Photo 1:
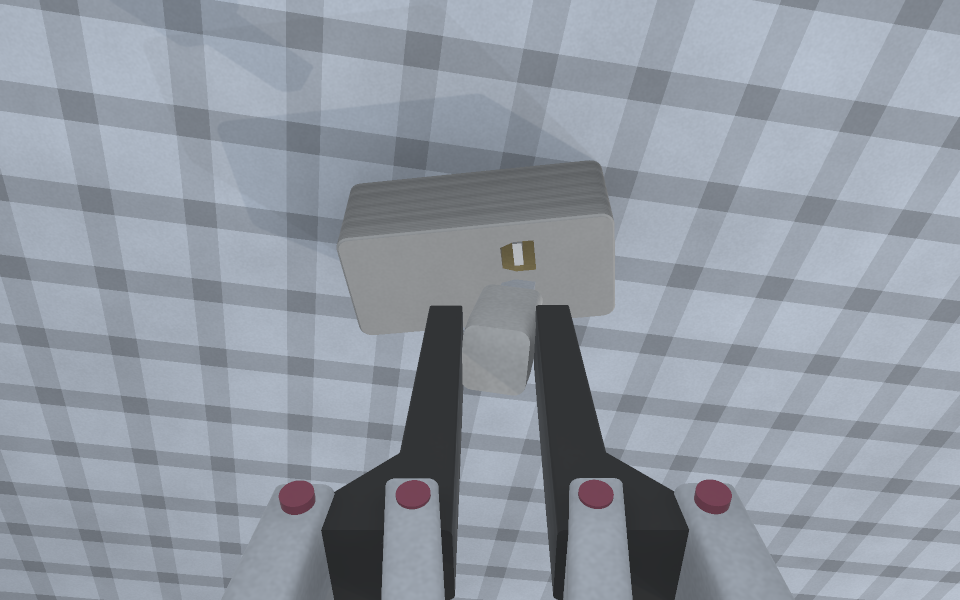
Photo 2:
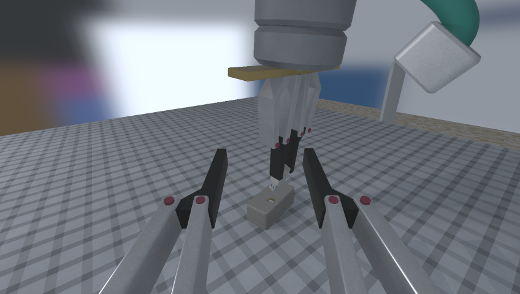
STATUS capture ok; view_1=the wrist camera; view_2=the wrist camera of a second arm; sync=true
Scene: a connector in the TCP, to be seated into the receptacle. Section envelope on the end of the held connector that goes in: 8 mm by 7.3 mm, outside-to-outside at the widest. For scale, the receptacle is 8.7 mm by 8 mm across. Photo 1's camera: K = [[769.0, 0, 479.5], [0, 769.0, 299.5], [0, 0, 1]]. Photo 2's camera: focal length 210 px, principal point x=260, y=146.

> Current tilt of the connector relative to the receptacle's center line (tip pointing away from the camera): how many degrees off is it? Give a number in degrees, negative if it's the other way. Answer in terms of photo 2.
6.2
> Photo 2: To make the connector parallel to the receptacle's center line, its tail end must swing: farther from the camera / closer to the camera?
Farther
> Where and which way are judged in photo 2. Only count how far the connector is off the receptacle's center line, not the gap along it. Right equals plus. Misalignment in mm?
2 mm
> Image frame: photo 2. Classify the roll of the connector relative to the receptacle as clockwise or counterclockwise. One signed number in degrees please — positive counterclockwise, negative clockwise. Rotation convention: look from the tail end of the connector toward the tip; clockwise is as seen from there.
-9.2
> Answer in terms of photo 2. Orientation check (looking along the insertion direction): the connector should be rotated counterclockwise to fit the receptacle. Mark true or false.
True
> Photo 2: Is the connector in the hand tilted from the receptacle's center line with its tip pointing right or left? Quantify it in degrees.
Left, 20.8 degrees
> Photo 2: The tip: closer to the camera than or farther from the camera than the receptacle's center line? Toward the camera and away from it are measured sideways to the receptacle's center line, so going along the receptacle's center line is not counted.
Closer
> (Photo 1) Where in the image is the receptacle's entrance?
x=518, y=256
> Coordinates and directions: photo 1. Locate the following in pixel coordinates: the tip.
x=517, y=296
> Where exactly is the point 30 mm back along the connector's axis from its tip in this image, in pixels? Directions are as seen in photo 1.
x=497, y=351
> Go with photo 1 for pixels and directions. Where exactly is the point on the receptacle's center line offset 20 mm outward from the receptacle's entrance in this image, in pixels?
x=521, y=311
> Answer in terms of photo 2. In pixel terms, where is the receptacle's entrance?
x=271, y=200
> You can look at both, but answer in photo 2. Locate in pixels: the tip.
x=272, y=188
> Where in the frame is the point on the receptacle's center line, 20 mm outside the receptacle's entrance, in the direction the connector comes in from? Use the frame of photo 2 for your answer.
x=271, y=186
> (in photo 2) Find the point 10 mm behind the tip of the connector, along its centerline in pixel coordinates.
x=275, y=182
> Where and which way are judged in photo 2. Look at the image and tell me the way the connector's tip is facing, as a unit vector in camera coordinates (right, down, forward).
[-0.33, 0.81, 0.49]
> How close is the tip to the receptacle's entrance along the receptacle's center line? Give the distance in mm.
17 mm
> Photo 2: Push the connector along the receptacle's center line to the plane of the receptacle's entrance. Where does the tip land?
x=272, y=200
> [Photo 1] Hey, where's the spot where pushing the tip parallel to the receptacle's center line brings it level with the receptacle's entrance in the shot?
x=514, y=250
